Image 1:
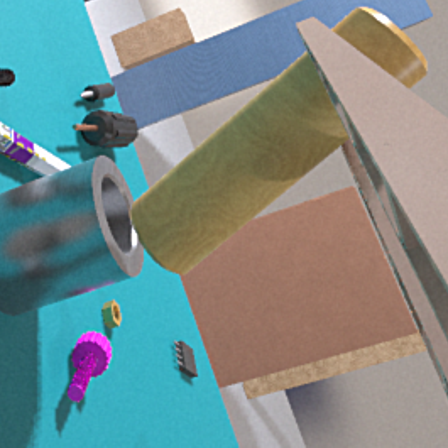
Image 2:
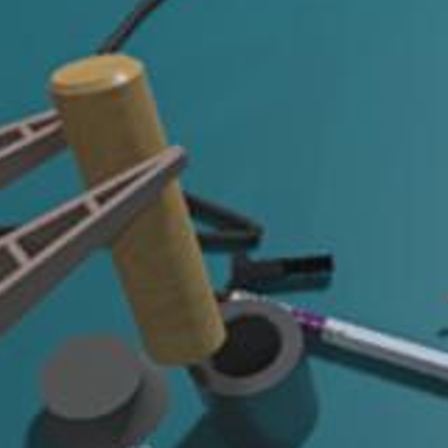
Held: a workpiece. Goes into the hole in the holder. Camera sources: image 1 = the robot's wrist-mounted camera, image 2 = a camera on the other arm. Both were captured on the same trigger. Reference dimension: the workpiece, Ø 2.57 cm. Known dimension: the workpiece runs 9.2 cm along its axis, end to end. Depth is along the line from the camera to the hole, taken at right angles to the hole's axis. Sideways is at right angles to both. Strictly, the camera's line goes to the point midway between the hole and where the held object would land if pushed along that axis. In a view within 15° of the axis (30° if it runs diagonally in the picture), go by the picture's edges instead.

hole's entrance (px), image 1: (119, 213)
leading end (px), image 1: (155, 239)
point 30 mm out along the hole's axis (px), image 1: (200, 184)
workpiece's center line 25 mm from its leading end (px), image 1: (216, 188)
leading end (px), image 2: (187, 347)
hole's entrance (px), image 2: (242, 344)
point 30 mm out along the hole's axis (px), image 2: (223, 289)
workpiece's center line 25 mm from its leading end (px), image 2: (165, 281)
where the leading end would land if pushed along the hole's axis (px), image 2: (197, 370)
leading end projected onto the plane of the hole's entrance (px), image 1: (116, 253)
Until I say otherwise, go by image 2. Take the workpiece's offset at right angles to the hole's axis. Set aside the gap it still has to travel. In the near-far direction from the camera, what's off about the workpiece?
It's too near the camera.
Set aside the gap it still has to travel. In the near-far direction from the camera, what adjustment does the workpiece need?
Move it farther from the camera.
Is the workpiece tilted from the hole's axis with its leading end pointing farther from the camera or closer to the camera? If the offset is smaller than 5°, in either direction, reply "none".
closer
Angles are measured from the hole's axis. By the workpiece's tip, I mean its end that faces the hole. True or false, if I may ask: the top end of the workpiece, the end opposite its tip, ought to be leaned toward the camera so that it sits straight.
True
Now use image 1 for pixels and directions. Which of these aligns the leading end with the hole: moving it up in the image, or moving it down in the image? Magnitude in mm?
11.3 mm up
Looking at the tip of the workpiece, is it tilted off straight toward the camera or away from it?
Away
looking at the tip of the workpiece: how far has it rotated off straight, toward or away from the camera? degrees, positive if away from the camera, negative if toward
+7°
